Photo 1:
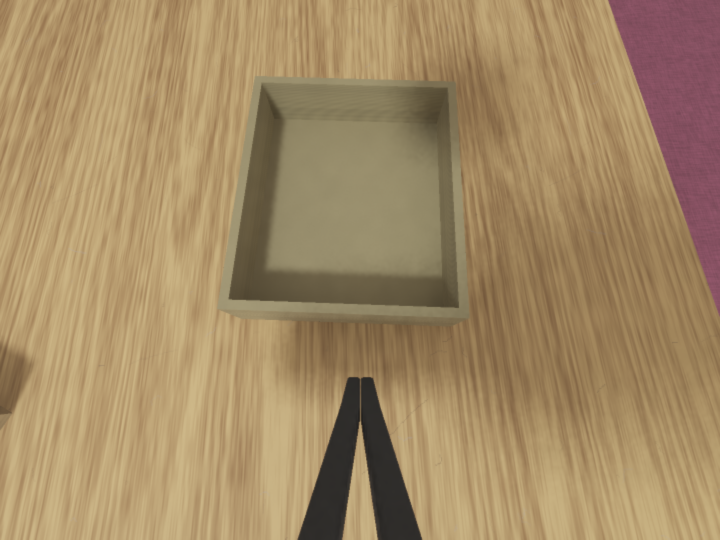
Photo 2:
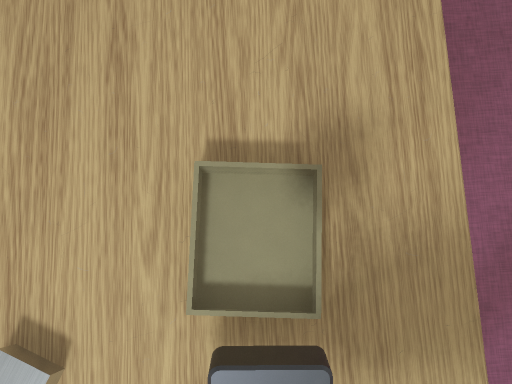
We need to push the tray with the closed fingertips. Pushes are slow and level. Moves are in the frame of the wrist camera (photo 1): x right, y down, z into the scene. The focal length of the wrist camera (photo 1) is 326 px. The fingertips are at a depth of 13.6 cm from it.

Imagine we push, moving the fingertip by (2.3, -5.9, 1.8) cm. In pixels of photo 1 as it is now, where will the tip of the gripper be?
(409, 247)

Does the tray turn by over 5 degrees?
Yes

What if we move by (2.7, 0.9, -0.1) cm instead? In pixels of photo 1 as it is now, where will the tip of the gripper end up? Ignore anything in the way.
(426, 409)

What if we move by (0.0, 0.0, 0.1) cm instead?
(360, 385)

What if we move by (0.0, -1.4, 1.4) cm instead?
(360, 345)
